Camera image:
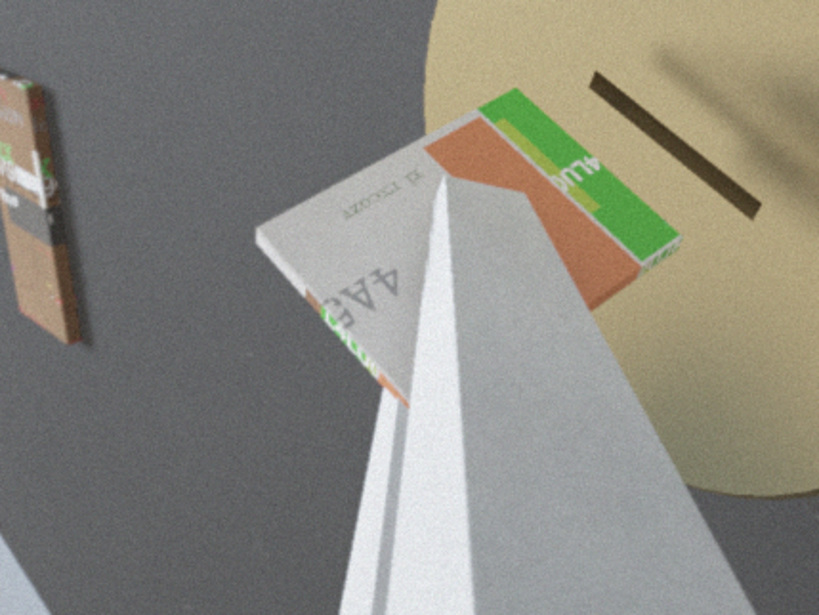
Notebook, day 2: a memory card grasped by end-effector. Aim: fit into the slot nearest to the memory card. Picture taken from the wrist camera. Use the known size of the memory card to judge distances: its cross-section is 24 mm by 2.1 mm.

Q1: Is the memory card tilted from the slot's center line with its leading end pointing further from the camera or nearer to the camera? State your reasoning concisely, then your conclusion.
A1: If it were straight, the memory card would be seen about 43° from end-on
It's seen about 55° from end-on
Its rear end leans 55 - 43 = 12° further from the camera, so its leading end points nearer to the camera
=> Nearer

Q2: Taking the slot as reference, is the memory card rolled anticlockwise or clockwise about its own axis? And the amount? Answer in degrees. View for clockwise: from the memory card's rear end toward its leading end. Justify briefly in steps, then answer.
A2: Across its leading end, its midline runs from (515, 93) to (681, 242)
Matched to the slot, that would run from (515, 96) to (683, 239)
So it's rolled about 2° clockwise
=> Clockwise, 2°

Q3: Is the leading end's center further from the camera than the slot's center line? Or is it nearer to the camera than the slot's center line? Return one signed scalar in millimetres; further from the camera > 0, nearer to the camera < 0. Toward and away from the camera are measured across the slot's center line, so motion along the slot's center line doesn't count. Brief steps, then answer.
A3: Leading end at (595, 164), slot at (671, 142)
Gap along the axis ≈ 11.8 mm
Pushed straight in, it lands at (665, 137)
Its miss has a component of 3.6 px further from the camera
Scale that way ≈ 7.36 px/mm
Offset = 3.6 / 7.36 = 0.5 mm
=> 0.5

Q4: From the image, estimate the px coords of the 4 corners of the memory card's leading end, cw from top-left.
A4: (517, 86), (684, 236), (679, 249), (514, 100)

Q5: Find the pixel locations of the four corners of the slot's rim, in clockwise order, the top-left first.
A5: (595, 69), (762, 203), (752, 221), (588, 87)

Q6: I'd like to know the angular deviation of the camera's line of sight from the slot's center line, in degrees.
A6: 39°

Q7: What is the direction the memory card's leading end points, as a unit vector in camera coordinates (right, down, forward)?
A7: [0.74, -0.45, 0.50]
